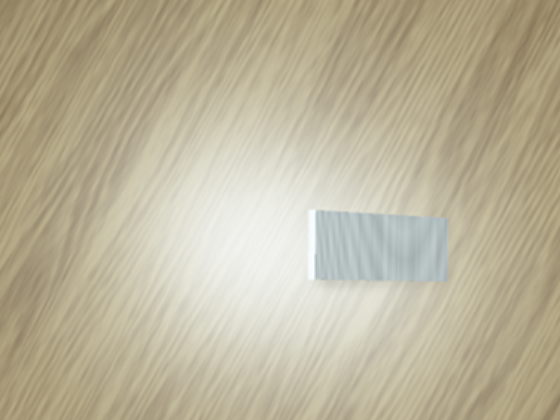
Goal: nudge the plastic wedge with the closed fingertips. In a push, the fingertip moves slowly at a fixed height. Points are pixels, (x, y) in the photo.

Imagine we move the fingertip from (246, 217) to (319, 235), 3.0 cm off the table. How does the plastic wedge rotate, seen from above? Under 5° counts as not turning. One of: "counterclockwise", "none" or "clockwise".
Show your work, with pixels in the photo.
In the photo, it goes mostly right.
The center of mass is at (361, 247).
The push's line passes through the center of mass.
Pushing right, through the center of mass, slides it with almost no turn.
Answer: none
